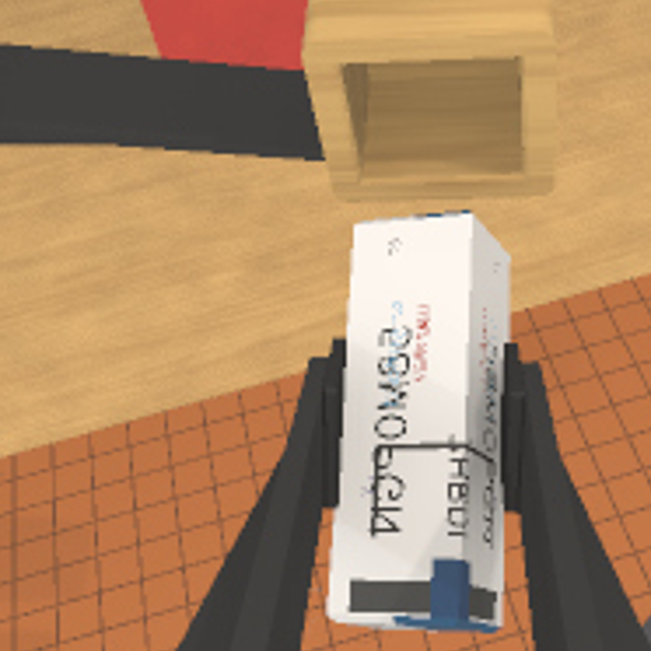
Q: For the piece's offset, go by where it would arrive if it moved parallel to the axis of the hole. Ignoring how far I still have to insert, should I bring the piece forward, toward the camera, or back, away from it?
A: I should bring it forward.
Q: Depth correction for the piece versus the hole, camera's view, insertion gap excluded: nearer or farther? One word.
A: nearer
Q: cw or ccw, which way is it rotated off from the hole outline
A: ccw
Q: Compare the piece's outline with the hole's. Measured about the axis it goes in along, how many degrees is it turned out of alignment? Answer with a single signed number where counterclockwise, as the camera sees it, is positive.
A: +15.5 degrees
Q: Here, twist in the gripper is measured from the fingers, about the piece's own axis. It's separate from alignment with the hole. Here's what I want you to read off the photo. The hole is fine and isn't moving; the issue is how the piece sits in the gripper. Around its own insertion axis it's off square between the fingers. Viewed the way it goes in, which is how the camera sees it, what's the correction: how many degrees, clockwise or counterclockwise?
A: 21.2 degrees clockwise
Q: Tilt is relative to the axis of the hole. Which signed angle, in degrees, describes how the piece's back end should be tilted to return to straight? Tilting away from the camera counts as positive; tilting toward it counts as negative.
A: -16.1°
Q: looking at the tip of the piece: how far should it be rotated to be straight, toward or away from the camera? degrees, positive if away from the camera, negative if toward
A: +16.1°
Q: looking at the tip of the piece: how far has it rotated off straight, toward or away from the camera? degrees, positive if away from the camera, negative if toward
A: -16.1°
